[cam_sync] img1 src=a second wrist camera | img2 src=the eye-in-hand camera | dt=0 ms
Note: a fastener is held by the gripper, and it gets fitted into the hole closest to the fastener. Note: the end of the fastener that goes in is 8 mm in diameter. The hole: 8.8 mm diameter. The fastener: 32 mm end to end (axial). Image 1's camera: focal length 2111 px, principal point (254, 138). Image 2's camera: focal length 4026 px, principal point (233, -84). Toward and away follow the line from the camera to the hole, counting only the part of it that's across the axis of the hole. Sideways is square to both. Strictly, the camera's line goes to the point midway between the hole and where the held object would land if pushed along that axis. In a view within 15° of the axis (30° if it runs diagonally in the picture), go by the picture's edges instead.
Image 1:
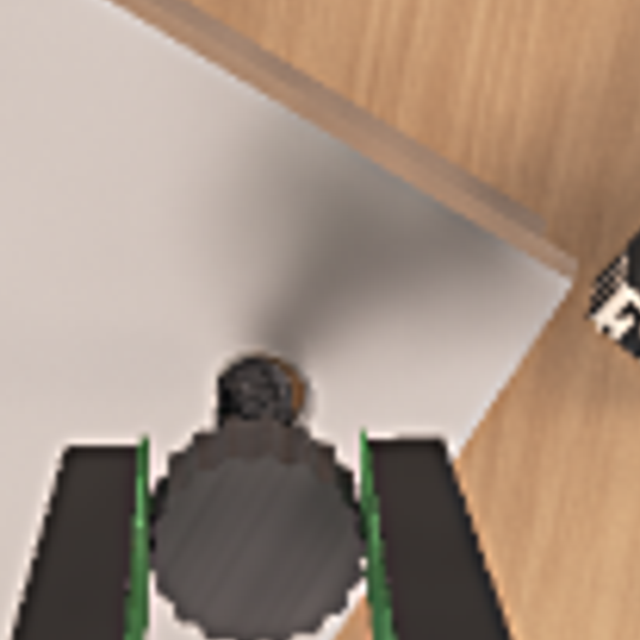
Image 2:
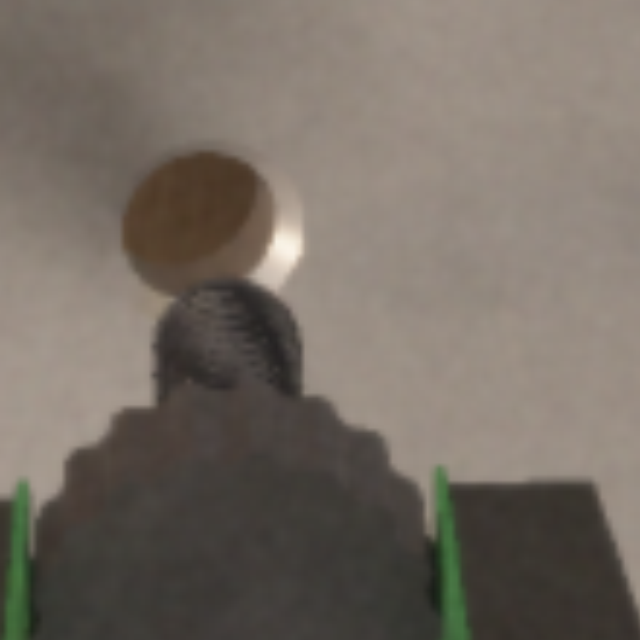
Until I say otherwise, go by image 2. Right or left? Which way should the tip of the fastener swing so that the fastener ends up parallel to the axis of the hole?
left

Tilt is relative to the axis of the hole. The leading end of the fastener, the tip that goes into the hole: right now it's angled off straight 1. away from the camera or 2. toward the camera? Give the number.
1

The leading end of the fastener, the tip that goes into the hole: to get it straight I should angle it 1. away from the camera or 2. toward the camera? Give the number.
2

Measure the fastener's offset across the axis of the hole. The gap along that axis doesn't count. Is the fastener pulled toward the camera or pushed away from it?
pushed

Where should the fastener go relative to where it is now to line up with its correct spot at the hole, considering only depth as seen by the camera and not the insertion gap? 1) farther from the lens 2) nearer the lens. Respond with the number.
2
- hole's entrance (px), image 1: (262, 398)
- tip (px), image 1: (252, 391)
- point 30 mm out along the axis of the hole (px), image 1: (193, 538)
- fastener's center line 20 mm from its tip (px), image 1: (255, 487)
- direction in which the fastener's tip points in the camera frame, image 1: [-0.01, -0.33, 0.94]
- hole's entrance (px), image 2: (204, 234)
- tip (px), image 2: (227, 341)
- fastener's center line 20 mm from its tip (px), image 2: (232, 518)
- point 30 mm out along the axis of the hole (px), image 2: (353, 488)
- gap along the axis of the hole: 5.9 mm
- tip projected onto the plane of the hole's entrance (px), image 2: (201, 295)
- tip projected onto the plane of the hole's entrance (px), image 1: (264, 367)
